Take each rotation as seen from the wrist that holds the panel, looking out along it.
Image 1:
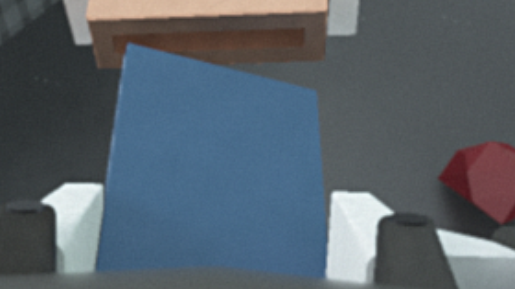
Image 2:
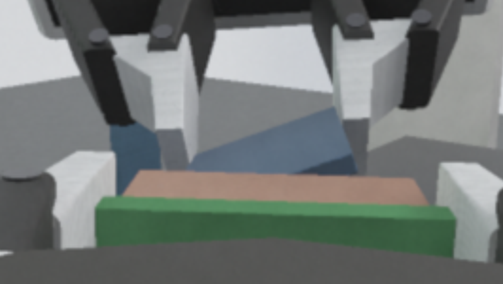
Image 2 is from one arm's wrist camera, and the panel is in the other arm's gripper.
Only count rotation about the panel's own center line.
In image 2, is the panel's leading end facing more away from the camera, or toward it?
Toward

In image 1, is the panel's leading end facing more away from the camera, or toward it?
Away

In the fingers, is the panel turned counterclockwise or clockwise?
Clockwise

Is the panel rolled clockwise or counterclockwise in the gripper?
Clockwise
